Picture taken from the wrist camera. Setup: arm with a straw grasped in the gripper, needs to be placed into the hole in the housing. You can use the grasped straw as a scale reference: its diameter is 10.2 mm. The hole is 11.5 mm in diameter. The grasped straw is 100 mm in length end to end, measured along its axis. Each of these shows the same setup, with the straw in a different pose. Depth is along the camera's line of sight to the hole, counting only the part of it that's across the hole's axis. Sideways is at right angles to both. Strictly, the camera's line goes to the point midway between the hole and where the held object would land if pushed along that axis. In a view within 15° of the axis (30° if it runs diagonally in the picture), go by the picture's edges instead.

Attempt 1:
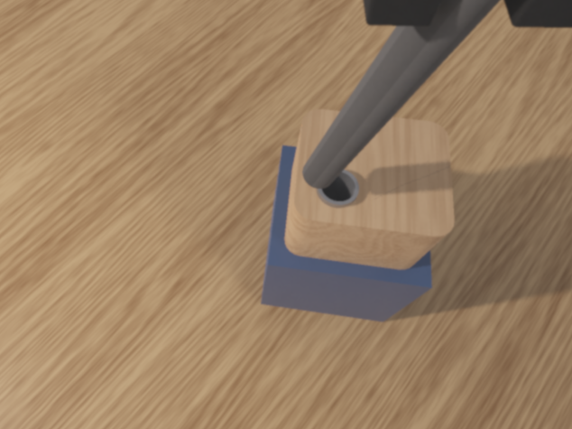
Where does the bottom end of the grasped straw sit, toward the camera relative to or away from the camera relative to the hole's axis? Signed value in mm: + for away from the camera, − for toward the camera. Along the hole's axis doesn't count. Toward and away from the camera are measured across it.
-4.7
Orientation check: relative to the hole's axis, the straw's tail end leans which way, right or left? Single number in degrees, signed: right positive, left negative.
9
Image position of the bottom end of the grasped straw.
(318, 173)

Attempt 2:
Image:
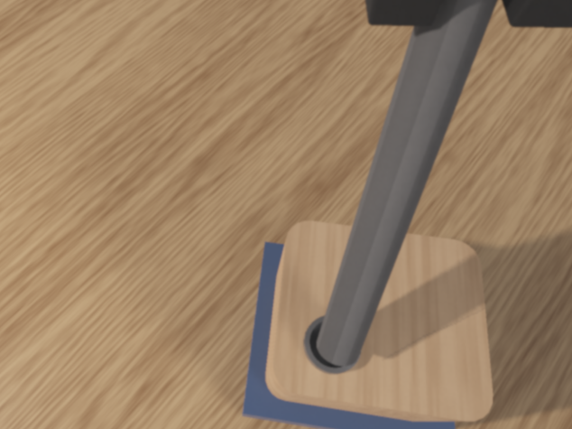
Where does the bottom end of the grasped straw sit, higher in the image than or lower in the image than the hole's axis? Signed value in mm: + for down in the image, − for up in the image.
1.6
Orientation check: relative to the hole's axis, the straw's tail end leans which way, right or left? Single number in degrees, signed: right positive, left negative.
7
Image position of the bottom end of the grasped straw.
(337, 348)

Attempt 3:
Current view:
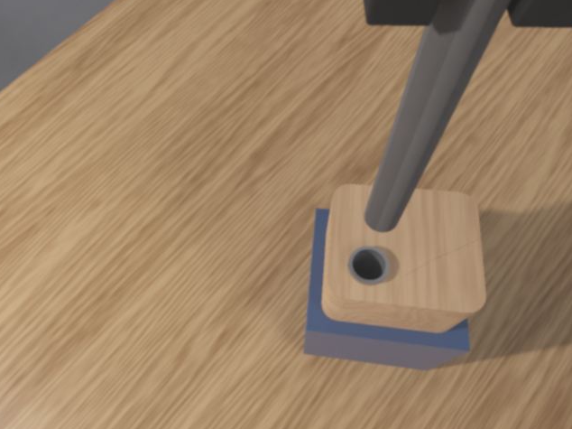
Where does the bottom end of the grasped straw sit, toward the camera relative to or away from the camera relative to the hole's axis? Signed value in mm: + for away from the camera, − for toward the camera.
4.2
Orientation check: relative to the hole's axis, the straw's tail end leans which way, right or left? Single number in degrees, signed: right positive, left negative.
0
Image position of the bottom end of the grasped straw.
(381, 217)

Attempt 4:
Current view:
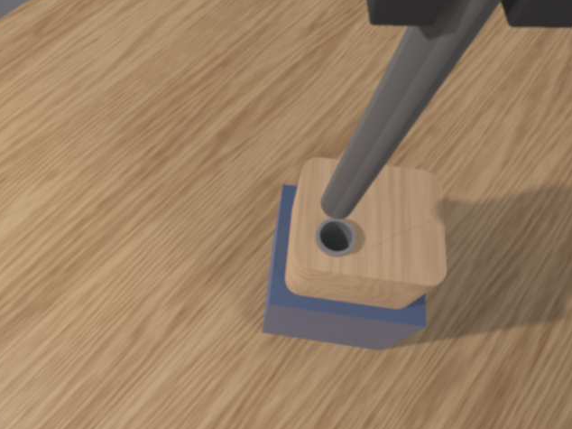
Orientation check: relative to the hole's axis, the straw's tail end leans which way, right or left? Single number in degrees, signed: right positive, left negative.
3
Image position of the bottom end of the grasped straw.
(336, 203)

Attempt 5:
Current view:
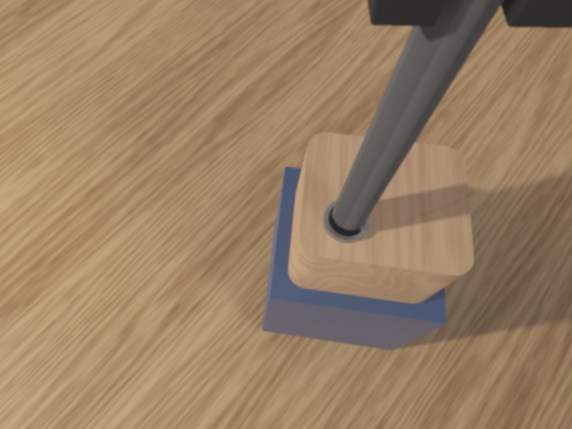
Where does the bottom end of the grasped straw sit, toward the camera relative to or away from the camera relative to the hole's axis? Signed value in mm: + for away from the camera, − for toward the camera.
0.0
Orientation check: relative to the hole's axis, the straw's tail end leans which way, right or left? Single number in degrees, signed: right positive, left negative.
0
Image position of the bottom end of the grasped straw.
(349, 214)

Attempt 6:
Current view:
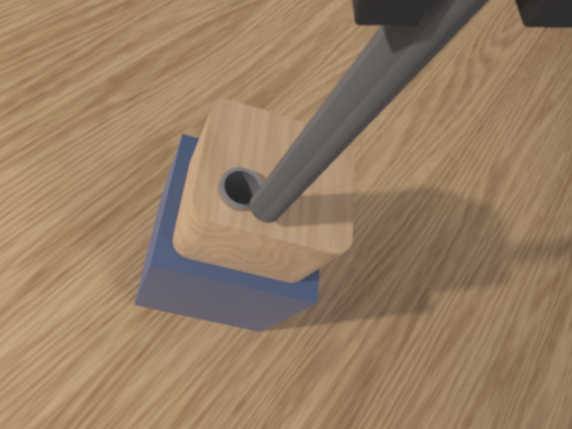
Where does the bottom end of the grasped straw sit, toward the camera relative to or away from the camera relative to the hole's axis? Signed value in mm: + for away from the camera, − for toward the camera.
-1.9
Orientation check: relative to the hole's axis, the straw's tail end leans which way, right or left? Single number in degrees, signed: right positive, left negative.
0
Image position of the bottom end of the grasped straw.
(266, 207)

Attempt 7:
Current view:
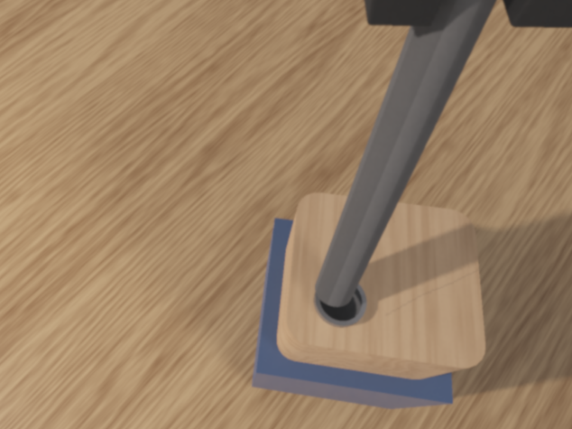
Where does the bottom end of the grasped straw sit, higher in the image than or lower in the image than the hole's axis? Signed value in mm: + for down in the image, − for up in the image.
-2.1
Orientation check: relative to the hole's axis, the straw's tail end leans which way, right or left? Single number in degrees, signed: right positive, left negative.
5
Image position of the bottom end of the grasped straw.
(333, 290)

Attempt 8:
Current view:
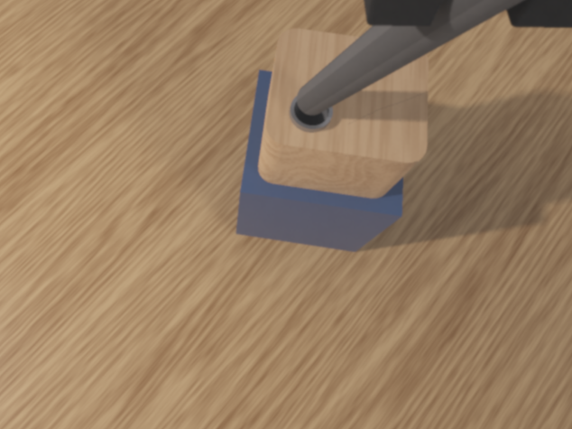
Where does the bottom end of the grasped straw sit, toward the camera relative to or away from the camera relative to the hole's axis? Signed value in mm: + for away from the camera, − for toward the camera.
1.1
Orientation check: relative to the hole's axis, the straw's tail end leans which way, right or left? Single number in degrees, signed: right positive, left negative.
12
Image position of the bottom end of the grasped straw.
(312, 99)
